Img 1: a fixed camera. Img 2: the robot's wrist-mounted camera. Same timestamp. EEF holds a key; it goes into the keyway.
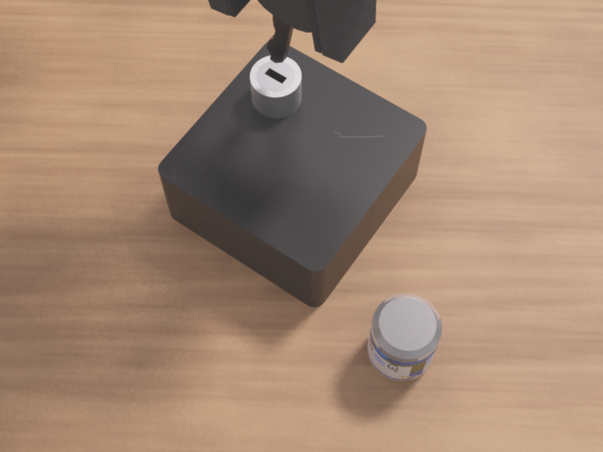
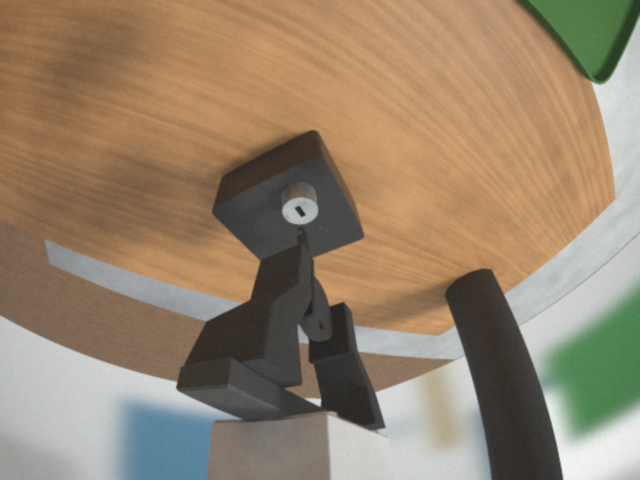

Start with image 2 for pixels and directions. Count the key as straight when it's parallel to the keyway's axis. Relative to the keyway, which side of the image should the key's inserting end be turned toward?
Right
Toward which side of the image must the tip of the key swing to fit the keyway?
Right
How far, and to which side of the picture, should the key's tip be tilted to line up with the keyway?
4° to the right
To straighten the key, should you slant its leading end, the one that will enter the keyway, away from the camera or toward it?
away
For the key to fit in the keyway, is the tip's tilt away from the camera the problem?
No
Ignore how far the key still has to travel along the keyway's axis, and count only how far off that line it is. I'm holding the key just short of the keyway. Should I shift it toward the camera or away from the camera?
I should shift it toward the camera.
